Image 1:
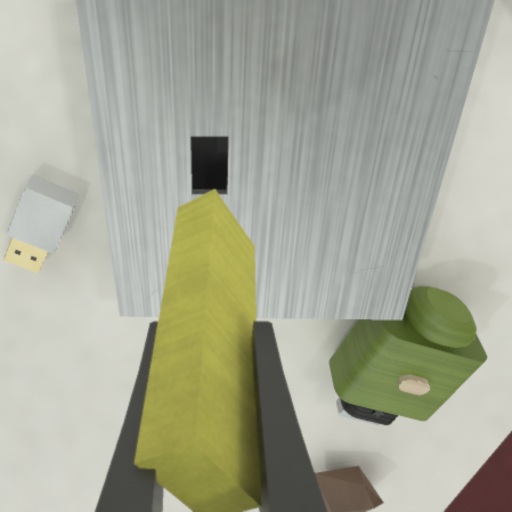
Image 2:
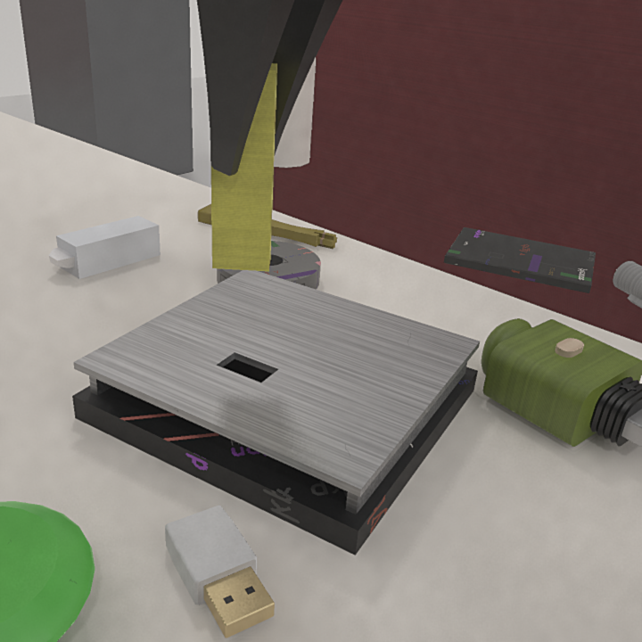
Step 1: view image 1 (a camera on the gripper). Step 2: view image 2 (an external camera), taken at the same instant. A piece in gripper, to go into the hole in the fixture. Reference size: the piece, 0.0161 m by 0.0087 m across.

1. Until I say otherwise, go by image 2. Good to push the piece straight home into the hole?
No. Swing the piece's rear end 2° away from the viewer, pivoting on its leading end. Turn it 31° clockwise, as seen from its rear end. Shift the piece 0.0021 m to the right and 0.0041 m toward the viewer. Then slide it straight in.
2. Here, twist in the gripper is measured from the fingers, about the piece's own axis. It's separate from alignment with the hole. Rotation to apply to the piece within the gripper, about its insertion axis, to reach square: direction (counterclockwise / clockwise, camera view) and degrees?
clockwise, 31°
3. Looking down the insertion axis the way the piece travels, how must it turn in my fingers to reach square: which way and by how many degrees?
Clockwise, 31 degrees
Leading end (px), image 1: (217, 226)
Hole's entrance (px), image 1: (209, 166)
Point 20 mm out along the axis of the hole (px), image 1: (207, 209)
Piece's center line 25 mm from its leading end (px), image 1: (211, 315)
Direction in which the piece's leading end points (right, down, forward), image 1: [0.05, -0.61, 0.79]
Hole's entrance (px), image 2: (247, 367)
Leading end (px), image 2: (241, 263)
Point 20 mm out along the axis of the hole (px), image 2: (248, 309)
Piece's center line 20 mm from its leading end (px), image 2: (242, 197)
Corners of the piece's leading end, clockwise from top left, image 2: (215, 255), (270, 258), (269, 271), (212, 268)
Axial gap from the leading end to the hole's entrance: 0.0328 m
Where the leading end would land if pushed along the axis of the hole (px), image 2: (240, 359)
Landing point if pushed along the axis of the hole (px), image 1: (218, 151)
